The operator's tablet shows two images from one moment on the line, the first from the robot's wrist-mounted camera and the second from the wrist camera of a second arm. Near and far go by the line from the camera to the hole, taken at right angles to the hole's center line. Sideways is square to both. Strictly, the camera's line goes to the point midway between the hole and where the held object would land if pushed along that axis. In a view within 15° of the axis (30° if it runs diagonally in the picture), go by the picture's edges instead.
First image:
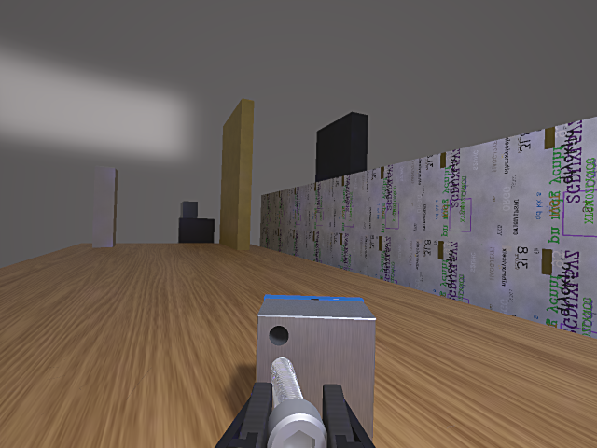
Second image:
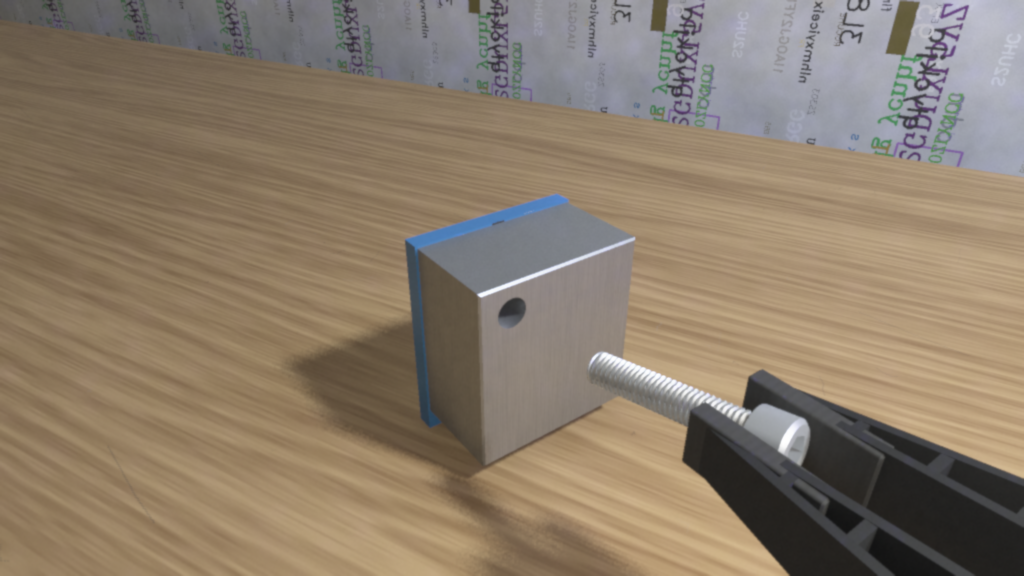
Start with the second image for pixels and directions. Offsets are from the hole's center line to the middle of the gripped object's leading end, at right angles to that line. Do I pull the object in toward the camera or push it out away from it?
Pull it in toward the camera, 3.3 mm.
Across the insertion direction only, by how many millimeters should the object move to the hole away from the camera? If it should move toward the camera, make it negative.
-3.3 mm
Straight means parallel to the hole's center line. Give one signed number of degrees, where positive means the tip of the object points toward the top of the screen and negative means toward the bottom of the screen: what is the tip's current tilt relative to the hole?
-11
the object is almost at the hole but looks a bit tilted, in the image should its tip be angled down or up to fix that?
its tip should be angled up.
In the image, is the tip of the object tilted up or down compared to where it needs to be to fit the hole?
down
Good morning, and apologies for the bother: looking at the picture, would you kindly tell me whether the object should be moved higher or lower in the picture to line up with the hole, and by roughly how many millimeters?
Lower, by 2.1 mm
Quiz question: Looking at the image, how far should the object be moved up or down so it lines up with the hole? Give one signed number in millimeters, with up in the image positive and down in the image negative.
-2.1 mm
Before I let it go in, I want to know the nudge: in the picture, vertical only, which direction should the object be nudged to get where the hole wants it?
Down
